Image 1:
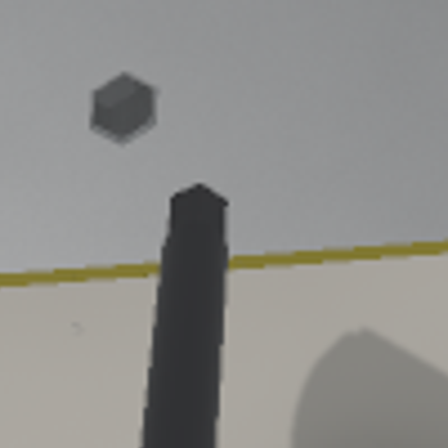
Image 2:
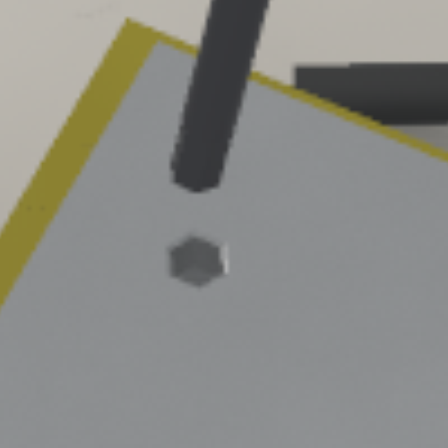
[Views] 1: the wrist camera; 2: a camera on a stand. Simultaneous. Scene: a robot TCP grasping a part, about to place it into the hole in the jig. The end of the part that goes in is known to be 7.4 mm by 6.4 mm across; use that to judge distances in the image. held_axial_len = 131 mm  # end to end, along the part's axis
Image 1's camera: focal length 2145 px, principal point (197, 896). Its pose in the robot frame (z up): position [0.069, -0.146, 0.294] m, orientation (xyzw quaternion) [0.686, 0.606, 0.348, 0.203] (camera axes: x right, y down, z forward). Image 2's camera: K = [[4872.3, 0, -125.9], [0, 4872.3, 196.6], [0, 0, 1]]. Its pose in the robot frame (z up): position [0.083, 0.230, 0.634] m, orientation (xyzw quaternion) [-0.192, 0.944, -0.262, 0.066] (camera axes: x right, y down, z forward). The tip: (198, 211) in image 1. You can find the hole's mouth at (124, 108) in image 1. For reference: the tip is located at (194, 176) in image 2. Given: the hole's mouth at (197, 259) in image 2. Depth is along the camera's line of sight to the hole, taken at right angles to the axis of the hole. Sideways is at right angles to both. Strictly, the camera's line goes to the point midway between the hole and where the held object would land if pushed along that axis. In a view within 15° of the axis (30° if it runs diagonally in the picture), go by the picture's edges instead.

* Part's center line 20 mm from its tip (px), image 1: (191, 295)
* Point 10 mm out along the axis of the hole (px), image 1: (141, 146)
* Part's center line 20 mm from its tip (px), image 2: (221, 71)
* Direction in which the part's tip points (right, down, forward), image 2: [-0.14, 0.69, 0.71]
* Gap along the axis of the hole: 26.4 mm
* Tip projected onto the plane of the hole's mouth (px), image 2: (188, 276)
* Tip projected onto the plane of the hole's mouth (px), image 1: (148, 107)
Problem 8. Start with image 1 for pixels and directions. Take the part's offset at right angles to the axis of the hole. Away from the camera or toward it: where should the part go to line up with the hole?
Toward it
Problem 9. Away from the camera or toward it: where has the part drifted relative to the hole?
Away from it
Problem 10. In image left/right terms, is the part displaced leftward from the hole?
No
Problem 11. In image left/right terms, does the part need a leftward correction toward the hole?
Yes
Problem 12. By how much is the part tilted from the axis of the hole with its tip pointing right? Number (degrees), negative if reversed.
+13.2
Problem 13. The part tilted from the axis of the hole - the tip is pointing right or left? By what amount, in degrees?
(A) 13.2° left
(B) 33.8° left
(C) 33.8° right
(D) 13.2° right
D
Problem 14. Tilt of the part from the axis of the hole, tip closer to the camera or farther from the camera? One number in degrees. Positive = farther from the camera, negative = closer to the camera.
+8.9
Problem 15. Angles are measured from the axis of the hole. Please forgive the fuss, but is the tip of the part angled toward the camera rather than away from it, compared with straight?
No
